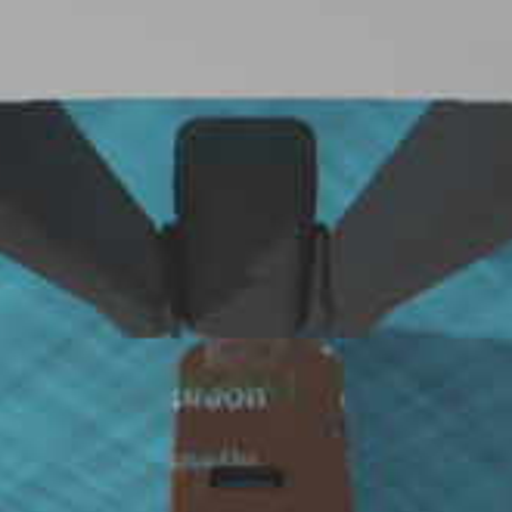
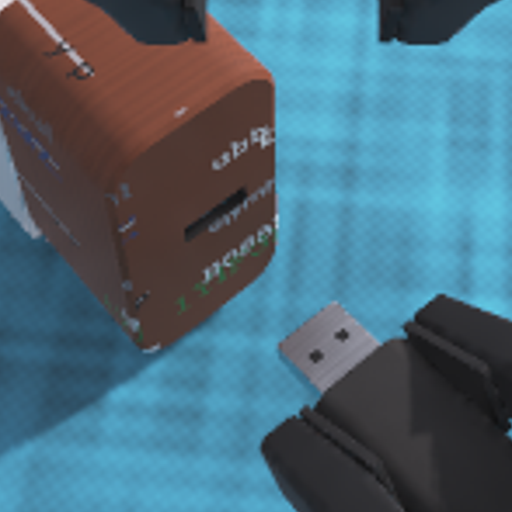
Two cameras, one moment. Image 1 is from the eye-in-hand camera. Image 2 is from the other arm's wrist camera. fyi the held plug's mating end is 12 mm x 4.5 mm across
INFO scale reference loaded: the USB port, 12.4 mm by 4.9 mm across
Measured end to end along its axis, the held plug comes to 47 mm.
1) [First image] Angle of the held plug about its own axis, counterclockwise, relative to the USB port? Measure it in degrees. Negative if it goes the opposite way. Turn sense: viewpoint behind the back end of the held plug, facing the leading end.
0

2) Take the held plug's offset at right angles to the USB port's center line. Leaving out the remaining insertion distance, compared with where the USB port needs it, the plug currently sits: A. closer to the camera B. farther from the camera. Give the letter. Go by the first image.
B

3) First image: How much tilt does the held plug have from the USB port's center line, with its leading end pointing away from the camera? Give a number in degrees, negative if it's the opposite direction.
8
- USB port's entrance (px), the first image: (246, 477)
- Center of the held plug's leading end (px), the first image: (244, 358)
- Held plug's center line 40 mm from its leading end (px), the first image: (245, 179)
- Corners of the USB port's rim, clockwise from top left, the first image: (210, 465), (283, 465), (283, 488), (209, 489)
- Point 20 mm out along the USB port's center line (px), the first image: (247, 399)
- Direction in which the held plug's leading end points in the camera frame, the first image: [0.00, 0.62, 0.79]
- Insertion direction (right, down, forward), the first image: [0.00, 0.72, 0.70]
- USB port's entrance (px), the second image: (215, 214)
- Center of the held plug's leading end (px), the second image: (306, 329)
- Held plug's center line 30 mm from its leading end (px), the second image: (442, 464)
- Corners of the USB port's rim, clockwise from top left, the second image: (183, 229), (246, 184), (246, 199), (185, 244)
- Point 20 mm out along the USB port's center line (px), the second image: (297, 302)
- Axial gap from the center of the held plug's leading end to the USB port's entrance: 21.7 mm
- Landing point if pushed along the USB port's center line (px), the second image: (219, 234)
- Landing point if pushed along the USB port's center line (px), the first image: (244, 444)

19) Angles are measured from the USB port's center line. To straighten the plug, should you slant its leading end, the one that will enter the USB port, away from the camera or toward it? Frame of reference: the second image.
toward

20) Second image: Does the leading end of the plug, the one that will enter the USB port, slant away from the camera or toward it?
away
